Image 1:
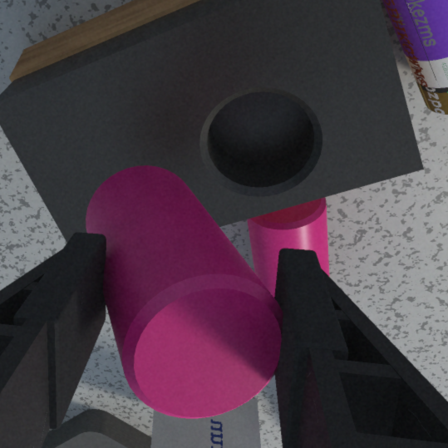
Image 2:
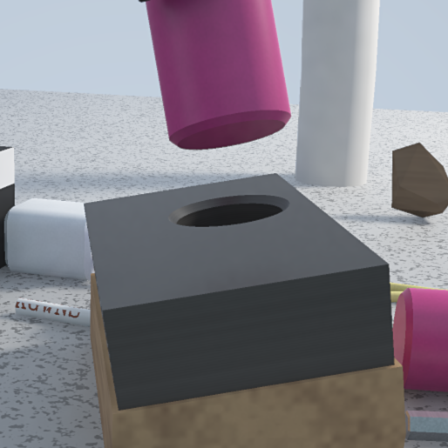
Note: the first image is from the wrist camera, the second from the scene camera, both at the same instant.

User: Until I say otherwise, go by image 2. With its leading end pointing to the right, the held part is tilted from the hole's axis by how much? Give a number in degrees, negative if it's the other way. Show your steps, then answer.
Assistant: Leading end at [231, 135]
30 mm back along its center line: [209, 11]
If it were straight, that would be at [216, 2]
The difference has a component of 8.2 px to the left
At about 4.36 px/mm, that's 8.2 / 4.36 = 1.9 mm
Its tail end leans asin(1.9 / 30) = 4° that way, so its leading end points to the right
=> 4
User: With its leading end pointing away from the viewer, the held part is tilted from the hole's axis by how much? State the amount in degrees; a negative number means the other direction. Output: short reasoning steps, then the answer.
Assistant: If it were straight, the held part would be seen about 81° from end-on
It's seen about 102° from end-on
Its tail end leans 102 - 81 = 21° away from the viewer, so its leading end points toward the viewer
=> -21
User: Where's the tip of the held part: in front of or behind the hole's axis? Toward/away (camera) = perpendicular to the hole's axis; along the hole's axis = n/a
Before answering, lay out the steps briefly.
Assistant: Image 2: leading end at [231, 135], hole at [228, 210]
Image 1: leading end at [140, 216], hole at [259, 144]
Let g be the gap along the axis, d the offset away from image 2's camera, and s the offset to the right in image 2
s ≈ 2.7 mm
In image 2 it looks 17.3 mm out along the axis: 0.97 g + 0.23 d = 17.3
In image 1 it looks -31.1 mm across the axis (right is positive): 0.99 d + 0.13 s = -31.1
Solving: g = 25.4 mm, d = -31.8 mm
=> in front
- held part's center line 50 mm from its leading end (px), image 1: [190, 318]
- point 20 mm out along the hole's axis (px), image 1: [261, 178]
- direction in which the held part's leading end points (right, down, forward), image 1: [-0.15, -0.36, 0.92]
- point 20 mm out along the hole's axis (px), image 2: [220, 137]
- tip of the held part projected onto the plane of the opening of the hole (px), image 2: [242, 239]
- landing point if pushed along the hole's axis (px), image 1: [153, 172]
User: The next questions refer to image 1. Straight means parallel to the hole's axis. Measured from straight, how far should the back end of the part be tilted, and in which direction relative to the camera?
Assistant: 11°, away from the camera
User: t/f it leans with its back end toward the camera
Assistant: true
